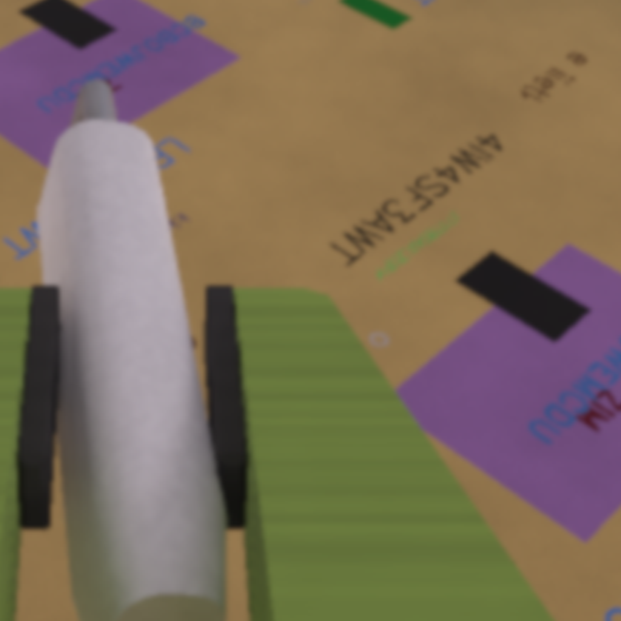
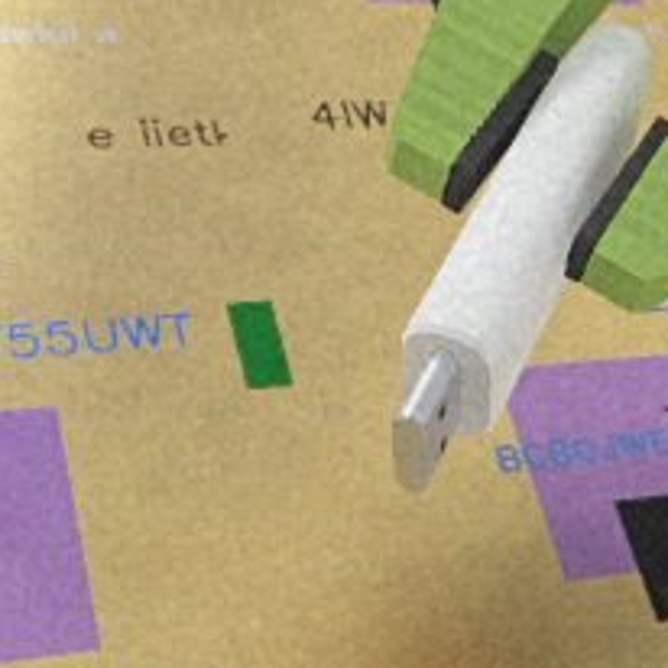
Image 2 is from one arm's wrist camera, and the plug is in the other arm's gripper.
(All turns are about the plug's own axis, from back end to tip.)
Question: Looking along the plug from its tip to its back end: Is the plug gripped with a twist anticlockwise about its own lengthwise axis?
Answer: Yes
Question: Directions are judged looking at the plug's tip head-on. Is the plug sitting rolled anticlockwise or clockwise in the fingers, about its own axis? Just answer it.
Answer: Anticlockwise
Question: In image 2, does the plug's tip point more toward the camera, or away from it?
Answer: Toward
